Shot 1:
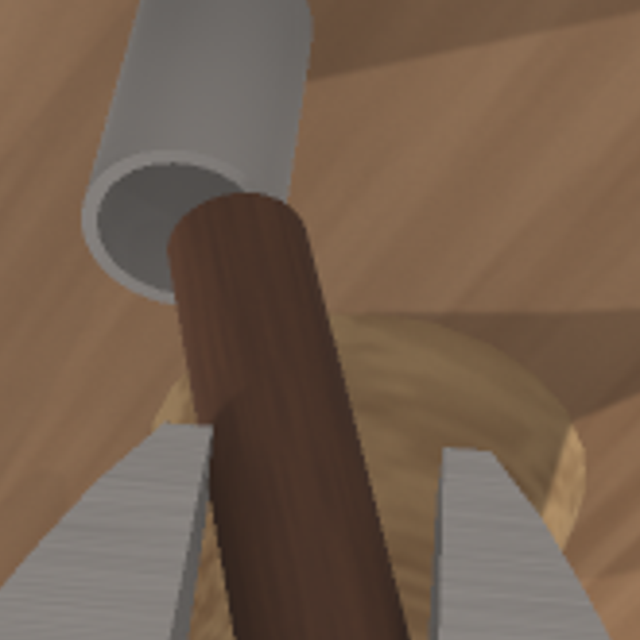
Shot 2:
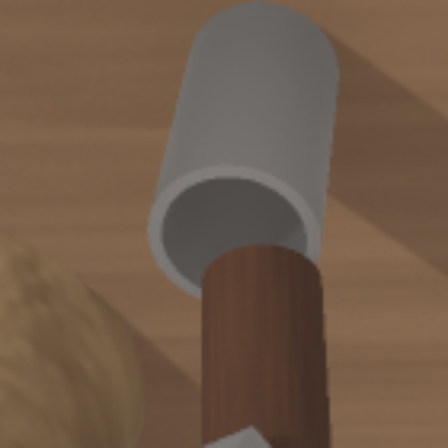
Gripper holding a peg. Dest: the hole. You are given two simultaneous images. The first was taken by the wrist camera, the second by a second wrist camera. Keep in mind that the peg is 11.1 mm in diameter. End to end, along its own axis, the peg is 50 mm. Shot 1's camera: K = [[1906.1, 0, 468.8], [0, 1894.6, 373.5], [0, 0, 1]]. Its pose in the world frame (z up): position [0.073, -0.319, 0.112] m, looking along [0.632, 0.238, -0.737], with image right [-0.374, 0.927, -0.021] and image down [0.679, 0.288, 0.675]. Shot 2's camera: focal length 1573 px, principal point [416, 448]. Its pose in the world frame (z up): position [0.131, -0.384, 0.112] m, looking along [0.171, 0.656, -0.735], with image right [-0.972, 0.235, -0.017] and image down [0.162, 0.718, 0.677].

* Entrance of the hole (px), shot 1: [181, 230]
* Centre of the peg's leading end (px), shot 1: [238, 246]
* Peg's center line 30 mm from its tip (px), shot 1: [299, 533]
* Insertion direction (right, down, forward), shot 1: [0.02, -0.68, 0.74]
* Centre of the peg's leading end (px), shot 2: [262, 284]
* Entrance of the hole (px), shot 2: [234, 239]
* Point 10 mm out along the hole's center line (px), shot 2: [222, 306]
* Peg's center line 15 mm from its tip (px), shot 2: [266, 416]
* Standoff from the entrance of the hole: 1.5 mm
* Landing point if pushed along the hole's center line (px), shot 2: [263, 274]
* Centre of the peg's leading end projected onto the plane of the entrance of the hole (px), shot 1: [240, 235]
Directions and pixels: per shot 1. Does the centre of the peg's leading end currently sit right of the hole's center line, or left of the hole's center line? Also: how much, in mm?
Right, 4.6 mm
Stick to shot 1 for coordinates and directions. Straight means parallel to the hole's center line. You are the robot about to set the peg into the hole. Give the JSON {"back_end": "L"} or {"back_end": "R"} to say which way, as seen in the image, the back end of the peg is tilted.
{"back_end": "R"}
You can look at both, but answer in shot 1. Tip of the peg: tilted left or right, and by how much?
Left by 14°
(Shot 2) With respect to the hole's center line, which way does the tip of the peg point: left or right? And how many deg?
Left, 8°
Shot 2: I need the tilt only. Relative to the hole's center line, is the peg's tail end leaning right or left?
Right
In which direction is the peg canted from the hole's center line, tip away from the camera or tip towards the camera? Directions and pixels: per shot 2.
Towards
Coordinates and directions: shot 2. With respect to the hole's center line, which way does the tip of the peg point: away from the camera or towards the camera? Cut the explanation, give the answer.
Towards
